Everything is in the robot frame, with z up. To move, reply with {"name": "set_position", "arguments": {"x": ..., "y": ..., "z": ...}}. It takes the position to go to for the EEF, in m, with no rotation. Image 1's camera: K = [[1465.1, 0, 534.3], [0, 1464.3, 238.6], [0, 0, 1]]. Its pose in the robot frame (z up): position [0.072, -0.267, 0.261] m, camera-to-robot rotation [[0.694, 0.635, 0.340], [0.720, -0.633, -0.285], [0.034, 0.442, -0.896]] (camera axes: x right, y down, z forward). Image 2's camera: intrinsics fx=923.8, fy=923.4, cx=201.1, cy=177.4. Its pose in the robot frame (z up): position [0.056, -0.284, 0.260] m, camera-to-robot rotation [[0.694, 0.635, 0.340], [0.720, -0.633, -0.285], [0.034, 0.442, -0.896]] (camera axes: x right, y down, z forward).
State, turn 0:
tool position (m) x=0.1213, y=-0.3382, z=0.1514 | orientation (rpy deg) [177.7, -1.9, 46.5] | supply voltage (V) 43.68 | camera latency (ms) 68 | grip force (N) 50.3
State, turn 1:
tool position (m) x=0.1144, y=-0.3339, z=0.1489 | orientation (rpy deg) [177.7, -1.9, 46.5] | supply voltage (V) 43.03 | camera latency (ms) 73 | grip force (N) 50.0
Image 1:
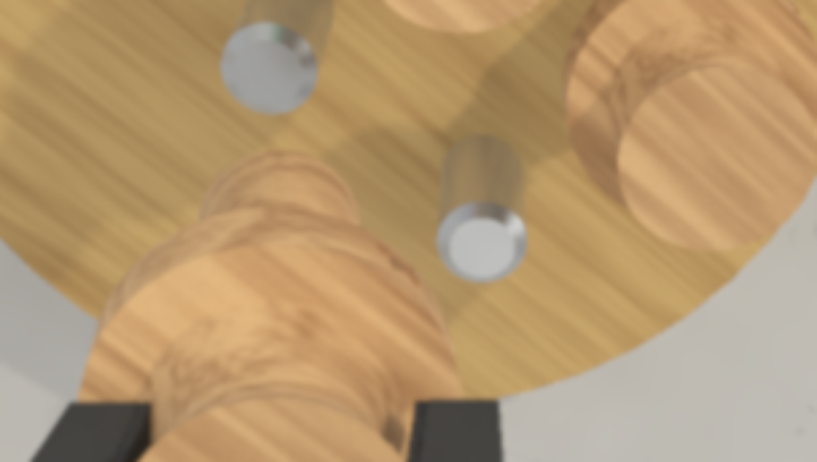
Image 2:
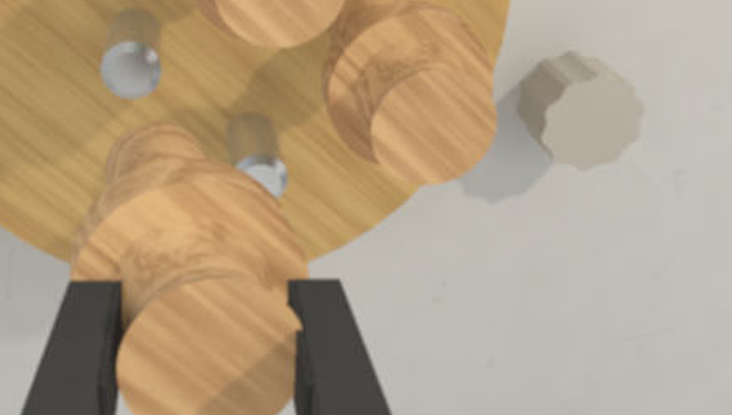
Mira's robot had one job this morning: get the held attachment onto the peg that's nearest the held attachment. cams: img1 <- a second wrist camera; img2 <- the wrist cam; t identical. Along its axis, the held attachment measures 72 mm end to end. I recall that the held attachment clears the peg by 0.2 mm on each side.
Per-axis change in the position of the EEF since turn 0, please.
x=-0.0069, y=0.0043, z=-0.0025
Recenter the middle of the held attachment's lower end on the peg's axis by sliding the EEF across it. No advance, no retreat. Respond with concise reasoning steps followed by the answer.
Now at x=0.1144, y=-0.3339, z=0.1489
Move by x=-0.0087, y=0.0002, z=0.0000
x: 0.1144 - 0.0087 = 0.1057
y: -0.3339 + 0.0002 = -0.3337
z: 0.1489 + 0.0000 = 0.1489
So: {"name": "set_position", "arguments": {"x": 0.1057, "y": -0.3337, "z": 0.1489}}
